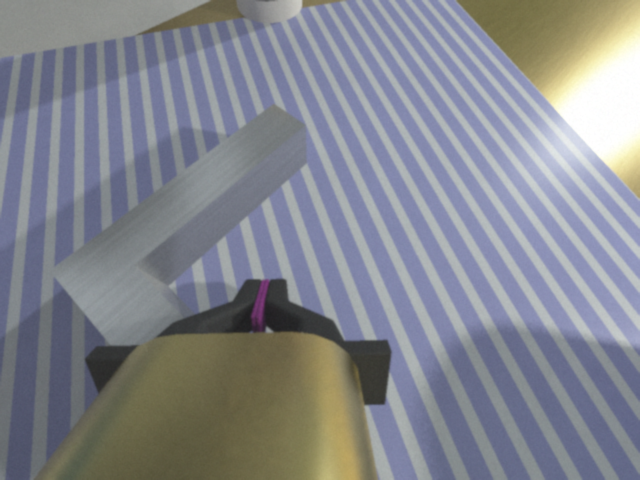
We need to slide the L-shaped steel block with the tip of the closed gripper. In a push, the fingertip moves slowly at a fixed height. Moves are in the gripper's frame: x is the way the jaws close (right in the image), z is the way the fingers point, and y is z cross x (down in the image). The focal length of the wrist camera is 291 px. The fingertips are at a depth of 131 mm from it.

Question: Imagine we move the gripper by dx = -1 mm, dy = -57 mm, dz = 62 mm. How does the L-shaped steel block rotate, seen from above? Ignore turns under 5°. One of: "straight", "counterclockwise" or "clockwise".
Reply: counterclockwise

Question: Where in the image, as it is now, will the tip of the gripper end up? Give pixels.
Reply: [272, 147]

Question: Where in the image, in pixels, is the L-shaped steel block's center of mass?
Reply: [196, 227]

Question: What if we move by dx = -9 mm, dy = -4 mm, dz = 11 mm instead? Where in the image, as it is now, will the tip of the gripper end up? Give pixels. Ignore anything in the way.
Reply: [251, 272]
